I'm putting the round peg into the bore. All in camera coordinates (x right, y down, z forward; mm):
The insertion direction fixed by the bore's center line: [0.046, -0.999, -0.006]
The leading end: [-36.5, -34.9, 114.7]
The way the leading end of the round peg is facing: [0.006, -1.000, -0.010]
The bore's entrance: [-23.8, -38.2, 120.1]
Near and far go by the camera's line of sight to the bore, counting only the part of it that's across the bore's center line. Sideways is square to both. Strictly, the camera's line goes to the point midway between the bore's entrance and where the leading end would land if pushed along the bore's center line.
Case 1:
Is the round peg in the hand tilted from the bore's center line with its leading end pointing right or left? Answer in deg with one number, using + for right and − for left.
-2

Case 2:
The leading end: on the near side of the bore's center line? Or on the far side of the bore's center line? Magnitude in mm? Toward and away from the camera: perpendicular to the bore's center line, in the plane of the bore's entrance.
near side, 2.0 mm

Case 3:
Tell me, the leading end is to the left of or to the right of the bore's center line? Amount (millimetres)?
left, 13.6 mm
